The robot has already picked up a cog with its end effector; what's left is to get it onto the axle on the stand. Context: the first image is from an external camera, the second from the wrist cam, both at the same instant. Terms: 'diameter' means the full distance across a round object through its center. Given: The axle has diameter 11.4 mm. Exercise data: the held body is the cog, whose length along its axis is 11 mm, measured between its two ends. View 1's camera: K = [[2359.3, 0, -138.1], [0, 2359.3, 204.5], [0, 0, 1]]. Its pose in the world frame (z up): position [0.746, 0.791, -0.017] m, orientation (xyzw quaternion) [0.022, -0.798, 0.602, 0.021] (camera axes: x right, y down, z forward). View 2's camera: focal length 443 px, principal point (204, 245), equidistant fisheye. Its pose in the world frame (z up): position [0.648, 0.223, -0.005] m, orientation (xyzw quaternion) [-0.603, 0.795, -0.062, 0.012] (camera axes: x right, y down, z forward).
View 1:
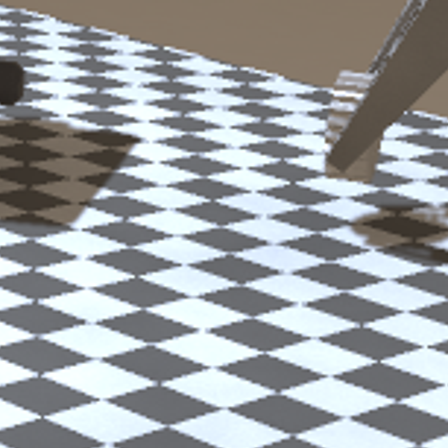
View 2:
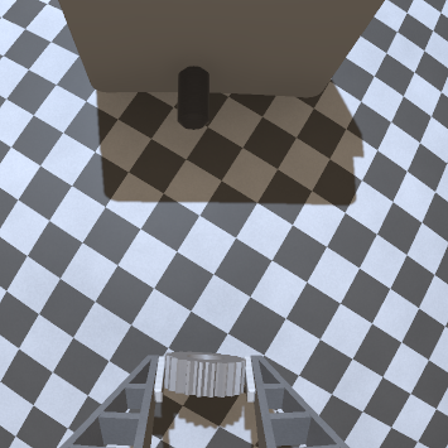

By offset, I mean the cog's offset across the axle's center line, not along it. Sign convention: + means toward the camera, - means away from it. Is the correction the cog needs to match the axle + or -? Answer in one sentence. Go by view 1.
The correction is +.

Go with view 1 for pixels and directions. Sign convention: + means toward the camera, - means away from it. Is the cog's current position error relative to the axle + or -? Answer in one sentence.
The error is -.

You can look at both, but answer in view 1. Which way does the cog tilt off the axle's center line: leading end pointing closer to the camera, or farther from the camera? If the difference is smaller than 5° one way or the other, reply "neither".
neither

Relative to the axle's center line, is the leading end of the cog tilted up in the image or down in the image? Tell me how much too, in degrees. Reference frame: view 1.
Up, 1°

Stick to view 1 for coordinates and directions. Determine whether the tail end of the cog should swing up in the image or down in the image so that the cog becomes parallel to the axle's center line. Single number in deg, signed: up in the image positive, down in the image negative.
1
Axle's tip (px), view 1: (22, 85)
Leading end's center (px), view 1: (334, 124)
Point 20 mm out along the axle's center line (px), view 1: (99, 94)
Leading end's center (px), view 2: (205, 357)
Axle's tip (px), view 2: (193, 125)
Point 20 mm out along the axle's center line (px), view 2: (193, 180)
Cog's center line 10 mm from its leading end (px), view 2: (203, 386)
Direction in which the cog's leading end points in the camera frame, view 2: [0.07, -0.99, 0.12]
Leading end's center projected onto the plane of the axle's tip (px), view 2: (205, 127)
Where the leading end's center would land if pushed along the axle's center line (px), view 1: (25, 86)

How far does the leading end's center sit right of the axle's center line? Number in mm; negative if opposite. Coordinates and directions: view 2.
4

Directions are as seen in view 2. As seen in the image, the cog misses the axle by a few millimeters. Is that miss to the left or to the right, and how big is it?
To the right, 4 mm
